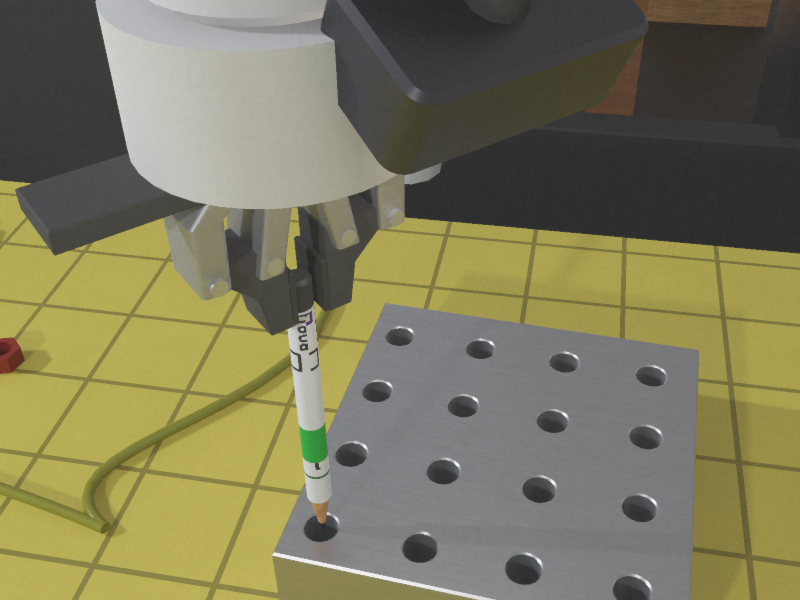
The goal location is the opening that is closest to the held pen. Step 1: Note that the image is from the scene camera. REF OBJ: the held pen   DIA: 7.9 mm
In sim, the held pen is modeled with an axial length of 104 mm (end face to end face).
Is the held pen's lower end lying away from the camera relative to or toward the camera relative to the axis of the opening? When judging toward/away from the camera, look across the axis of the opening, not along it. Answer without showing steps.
Toward
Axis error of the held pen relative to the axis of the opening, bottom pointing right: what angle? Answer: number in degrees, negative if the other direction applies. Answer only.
0
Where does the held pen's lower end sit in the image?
(323, 528)
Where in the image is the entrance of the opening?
(321, 526)
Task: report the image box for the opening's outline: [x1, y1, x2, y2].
[303, 513, 338, 540]
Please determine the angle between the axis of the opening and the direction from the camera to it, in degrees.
39°
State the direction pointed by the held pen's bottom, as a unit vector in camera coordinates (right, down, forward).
[0.02, 0.79, 0.61]
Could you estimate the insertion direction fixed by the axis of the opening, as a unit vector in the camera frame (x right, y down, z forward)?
[0.02, 0.79, 0.61]
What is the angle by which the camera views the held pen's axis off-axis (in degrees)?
39°
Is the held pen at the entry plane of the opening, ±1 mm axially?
Yes
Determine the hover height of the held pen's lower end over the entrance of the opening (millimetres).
0.2 mm
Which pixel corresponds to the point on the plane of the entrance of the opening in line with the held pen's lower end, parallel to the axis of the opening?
(323, 529)
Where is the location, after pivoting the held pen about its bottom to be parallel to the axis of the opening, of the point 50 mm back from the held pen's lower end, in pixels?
(311, 421)
